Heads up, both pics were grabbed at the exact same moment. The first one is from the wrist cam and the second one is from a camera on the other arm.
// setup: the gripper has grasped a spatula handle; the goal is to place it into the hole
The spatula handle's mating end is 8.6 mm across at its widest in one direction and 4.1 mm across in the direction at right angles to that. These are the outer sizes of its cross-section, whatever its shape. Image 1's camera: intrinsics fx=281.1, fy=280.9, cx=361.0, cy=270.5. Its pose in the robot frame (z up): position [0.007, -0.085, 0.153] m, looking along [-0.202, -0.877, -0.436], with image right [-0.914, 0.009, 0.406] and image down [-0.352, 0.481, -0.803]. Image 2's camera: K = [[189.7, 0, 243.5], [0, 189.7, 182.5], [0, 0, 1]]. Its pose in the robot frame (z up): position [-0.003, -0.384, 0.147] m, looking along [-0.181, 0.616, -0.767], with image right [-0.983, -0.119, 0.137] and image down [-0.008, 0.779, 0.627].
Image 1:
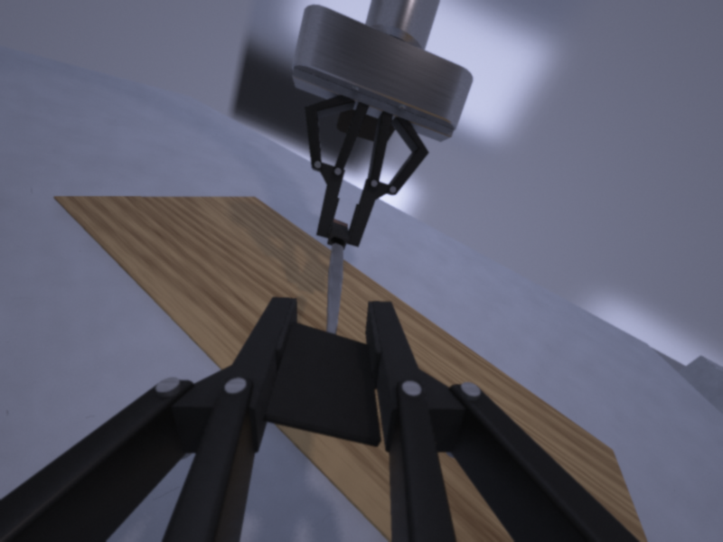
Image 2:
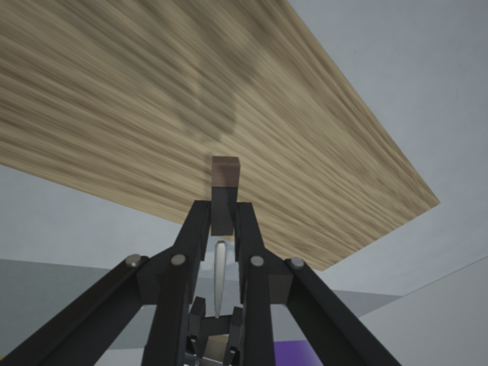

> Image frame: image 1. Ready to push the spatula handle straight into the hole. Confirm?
Yes. It's lined up and straight, so slide it straight in.
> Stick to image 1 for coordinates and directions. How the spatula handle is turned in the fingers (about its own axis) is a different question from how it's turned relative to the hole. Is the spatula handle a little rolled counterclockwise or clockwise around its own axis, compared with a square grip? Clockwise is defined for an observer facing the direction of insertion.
Clockwise
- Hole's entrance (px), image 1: (337, 241)
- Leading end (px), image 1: (337, 245)
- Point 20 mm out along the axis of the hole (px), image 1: (336, 250)
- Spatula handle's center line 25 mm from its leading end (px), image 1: (336, 257)
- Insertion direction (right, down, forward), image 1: [-0.05, -0.39, 0.92]
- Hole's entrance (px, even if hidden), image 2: (221, 230)
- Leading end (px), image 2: (221, 241)
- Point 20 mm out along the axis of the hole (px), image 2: (220, 250)
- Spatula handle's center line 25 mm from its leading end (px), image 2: (220, 264)
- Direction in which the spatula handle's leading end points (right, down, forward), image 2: [0.10, -0.84, -0.53]
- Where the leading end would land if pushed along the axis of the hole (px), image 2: (222, 230)
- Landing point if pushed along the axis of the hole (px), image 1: (337, 241)
